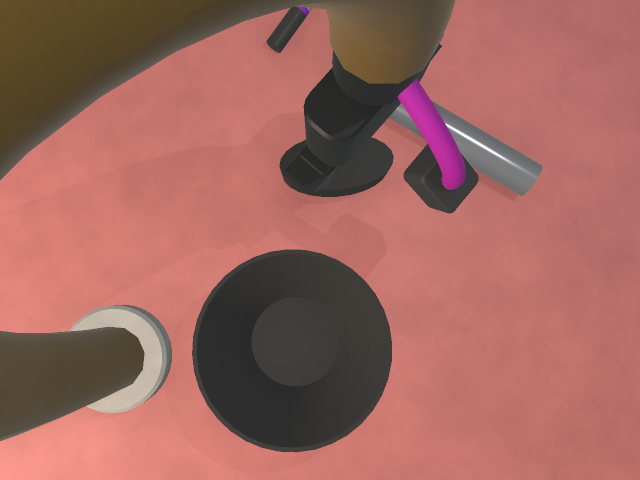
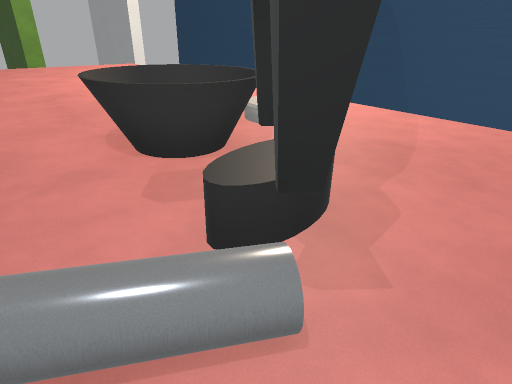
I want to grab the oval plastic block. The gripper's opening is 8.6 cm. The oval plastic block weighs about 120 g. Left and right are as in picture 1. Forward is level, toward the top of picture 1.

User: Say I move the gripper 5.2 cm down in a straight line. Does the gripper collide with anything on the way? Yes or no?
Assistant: Yes
